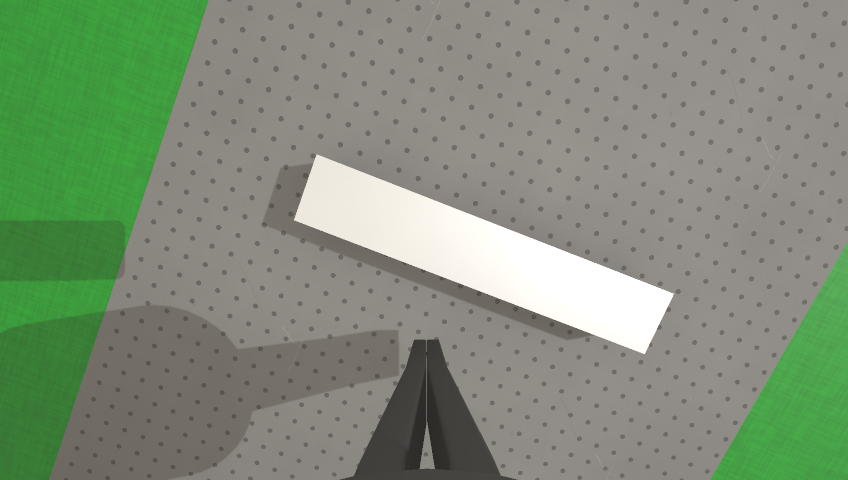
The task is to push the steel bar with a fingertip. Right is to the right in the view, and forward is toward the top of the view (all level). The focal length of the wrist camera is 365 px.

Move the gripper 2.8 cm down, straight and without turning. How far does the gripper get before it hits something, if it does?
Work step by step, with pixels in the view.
Path of the gripper's tip: (426, 365) to (426, 338)
Height above the table: 2.0 cm to -0.8 cm
After 2.1 cm, a finger hits the table at (437, 323).
Answer: About 2.1 cm

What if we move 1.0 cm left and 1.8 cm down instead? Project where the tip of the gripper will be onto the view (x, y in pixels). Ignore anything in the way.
(405, 347)

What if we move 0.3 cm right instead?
(432, 365)

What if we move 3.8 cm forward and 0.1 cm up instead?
(426, 275)

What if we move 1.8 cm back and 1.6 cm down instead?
(426, 384)
